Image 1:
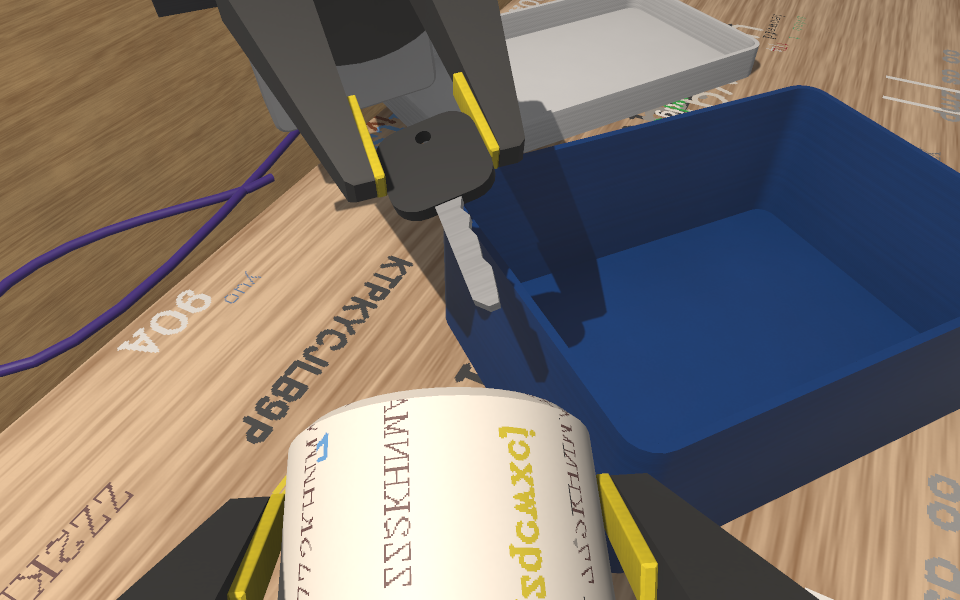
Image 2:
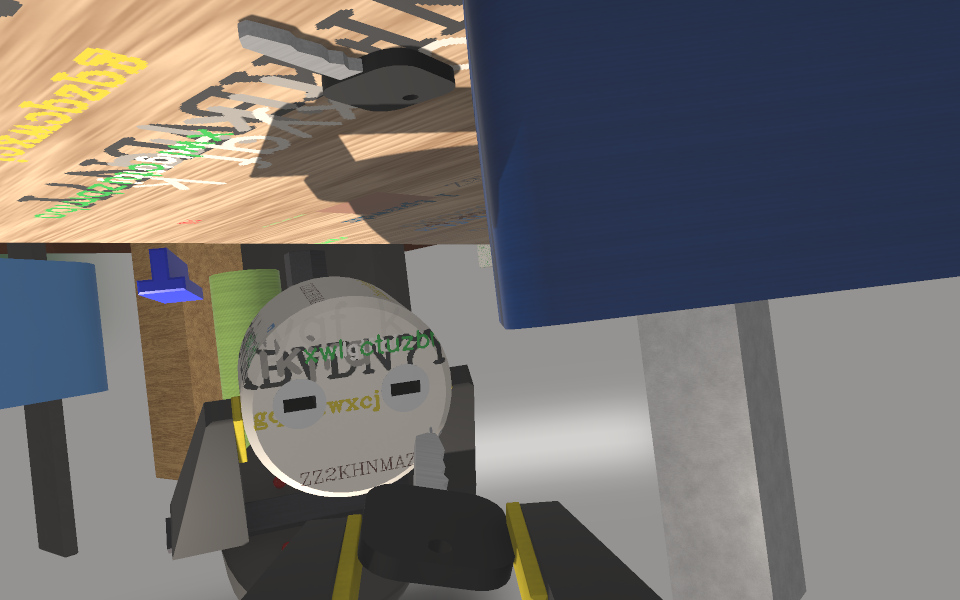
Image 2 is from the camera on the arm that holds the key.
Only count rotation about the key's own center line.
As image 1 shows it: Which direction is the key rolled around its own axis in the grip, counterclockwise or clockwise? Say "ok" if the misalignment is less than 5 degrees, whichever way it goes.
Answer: Counterclockwise
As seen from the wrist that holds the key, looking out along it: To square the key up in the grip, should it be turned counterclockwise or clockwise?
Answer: Counterclockwise
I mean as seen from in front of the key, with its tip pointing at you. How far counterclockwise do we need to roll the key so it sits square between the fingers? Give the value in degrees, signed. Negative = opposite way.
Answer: -13
